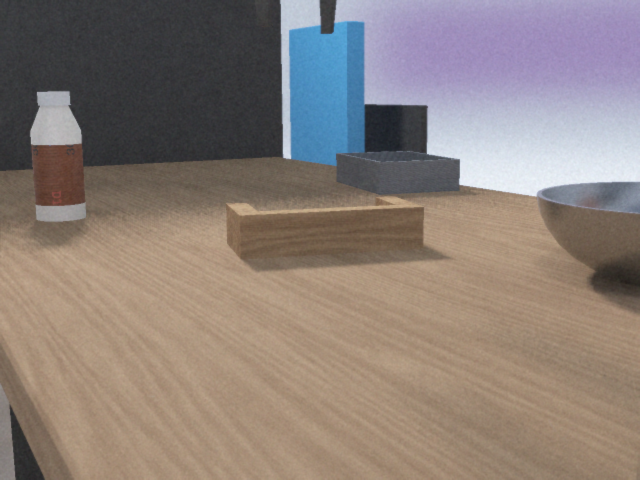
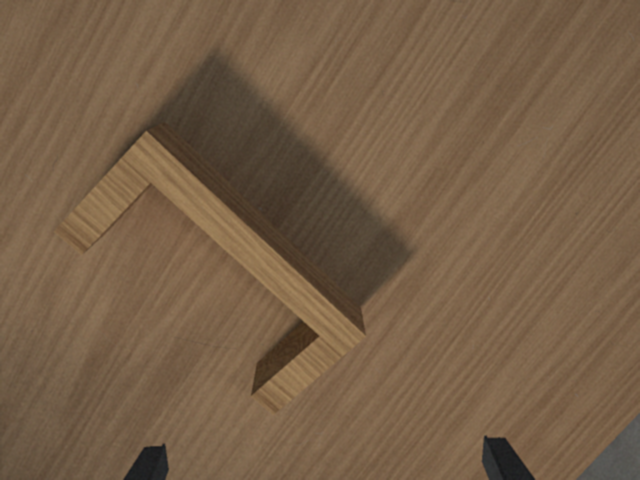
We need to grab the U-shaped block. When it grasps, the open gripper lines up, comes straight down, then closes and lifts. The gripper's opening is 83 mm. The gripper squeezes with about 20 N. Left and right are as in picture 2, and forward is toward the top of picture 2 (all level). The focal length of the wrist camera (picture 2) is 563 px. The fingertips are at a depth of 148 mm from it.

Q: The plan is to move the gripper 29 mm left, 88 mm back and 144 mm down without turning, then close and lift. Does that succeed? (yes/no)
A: no

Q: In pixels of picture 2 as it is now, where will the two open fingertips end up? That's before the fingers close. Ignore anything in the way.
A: (193, 406) and (343, 402)

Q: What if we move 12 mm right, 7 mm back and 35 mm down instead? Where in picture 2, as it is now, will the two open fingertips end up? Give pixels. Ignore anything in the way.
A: (234, 401) and (488, 395)
